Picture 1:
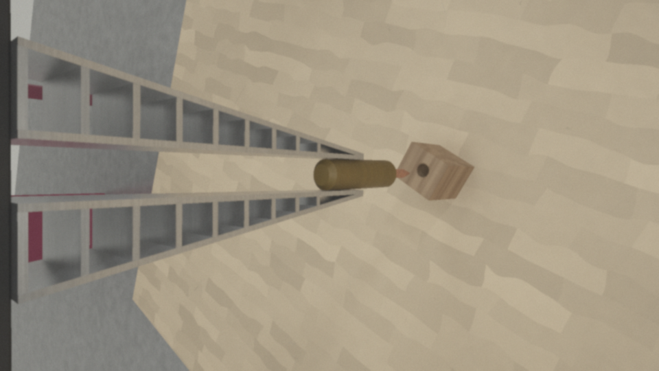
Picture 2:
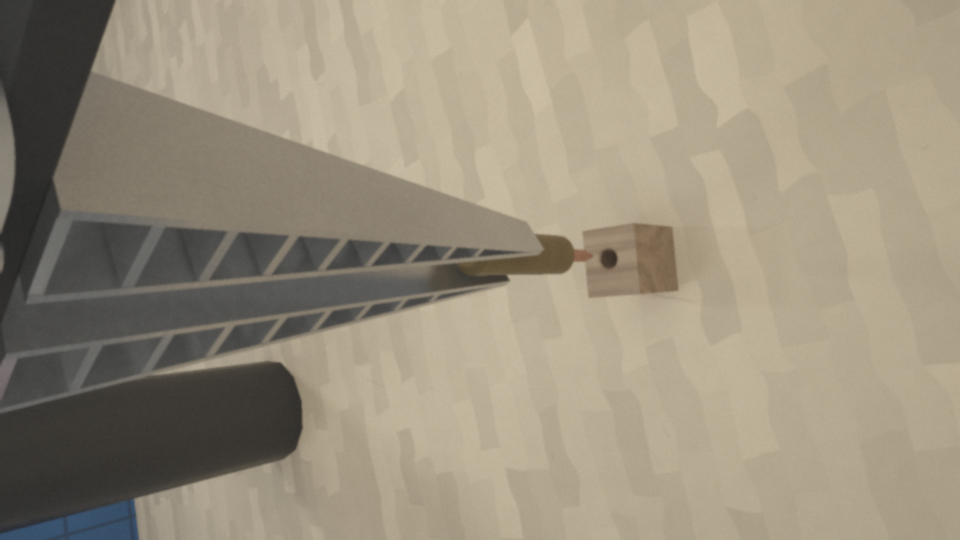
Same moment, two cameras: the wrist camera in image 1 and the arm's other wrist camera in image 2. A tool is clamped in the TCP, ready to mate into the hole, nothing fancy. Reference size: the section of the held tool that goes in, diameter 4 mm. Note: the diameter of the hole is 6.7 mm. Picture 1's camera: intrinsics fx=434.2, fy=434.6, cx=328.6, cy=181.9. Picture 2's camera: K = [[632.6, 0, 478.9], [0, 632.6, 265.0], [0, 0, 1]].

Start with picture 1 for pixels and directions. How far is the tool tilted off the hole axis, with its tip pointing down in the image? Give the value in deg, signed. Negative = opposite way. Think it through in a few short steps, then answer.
Tip at [409, 173]
50 mm back along its center line: [341, 174]
If it were straight, that would be at [341, 172]
The difference has a component of 2.5 px down in the image
At about 2.59 px/mm, that's 2.5 / 2.59 = 1.0 mm
Its back end leans asin(1.0 / 50) = 1° that way, so its tip points up in the image
So: -1
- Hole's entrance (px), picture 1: [422, 170]
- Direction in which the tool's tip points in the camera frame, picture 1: [0.66, -0.03, 0.75]
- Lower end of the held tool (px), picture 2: [592, 256]
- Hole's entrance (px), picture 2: [608, 259]
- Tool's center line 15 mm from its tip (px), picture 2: [567, 255]
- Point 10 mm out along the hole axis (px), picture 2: [592, 259]
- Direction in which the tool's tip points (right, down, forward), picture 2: [0.65, 0.01, 0.76]
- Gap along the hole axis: 12.0 mm
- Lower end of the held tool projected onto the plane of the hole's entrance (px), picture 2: [611, 256]
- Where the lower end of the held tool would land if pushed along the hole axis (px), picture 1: [422, 173]

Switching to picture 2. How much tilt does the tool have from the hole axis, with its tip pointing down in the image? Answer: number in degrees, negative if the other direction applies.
1

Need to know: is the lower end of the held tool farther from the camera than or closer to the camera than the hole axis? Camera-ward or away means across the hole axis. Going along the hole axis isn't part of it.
Closer

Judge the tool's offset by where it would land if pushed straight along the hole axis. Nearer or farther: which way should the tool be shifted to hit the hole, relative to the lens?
Farther
